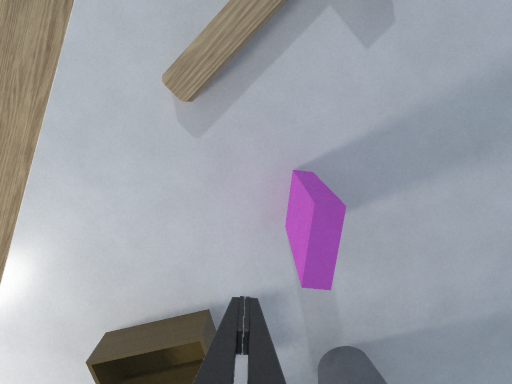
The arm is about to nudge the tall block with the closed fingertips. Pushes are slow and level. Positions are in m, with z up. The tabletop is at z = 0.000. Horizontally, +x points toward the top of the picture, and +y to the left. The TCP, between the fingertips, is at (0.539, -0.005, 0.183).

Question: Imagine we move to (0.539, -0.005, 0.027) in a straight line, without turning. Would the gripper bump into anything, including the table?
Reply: Yes
